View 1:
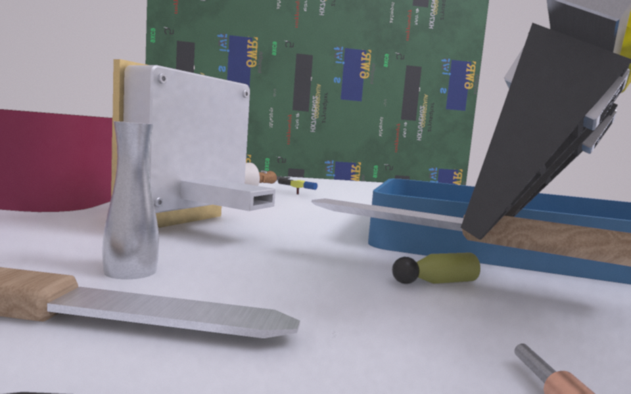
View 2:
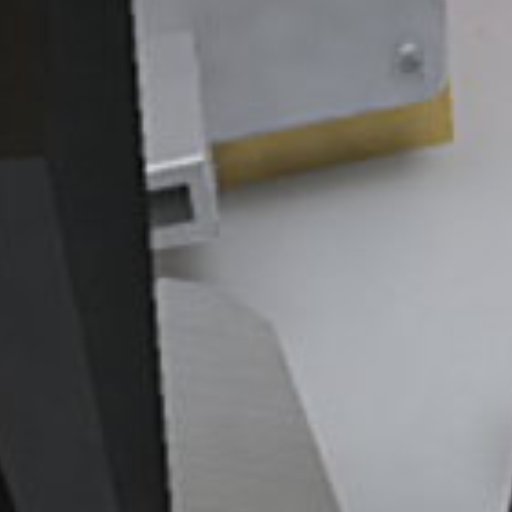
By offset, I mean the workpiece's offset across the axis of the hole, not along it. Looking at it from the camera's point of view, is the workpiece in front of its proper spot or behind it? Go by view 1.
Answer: behind

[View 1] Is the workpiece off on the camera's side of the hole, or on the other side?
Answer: the other side

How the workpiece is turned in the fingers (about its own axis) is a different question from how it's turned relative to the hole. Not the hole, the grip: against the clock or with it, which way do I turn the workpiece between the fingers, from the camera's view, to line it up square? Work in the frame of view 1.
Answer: against

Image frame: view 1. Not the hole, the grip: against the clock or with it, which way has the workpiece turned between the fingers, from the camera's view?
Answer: with

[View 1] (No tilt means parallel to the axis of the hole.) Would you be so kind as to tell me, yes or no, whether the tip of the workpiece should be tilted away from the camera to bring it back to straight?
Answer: Yes

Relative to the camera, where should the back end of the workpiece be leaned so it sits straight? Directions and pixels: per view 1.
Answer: Toward the camera

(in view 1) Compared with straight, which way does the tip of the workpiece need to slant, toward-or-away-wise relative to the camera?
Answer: Away from the camera

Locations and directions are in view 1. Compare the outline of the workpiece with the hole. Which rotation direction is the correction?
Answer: Counterclockwise

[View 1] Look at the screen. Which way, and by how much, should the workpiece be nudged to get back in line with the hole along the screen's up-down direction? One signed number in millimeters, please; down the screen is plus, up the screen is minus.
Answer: +2.4 mm
